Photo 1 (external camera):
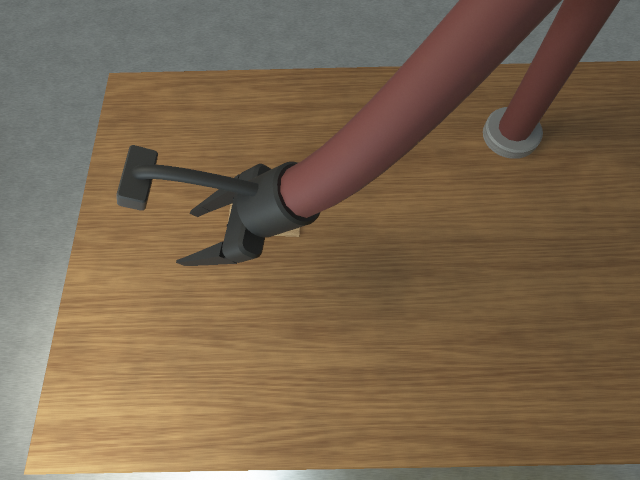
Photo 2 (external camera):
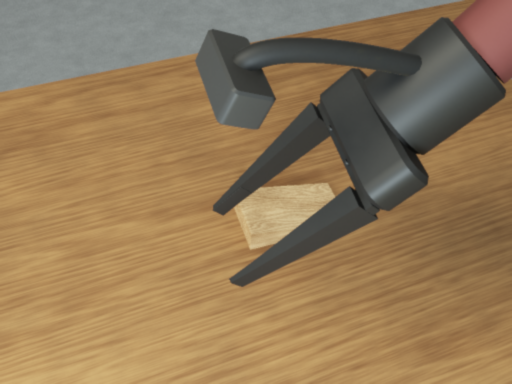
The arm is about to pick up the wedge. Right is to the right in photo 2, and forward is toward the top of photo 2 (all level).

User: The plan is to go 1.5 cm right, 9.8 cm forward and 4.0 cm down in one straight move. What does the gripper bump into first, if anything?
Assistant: Nothing
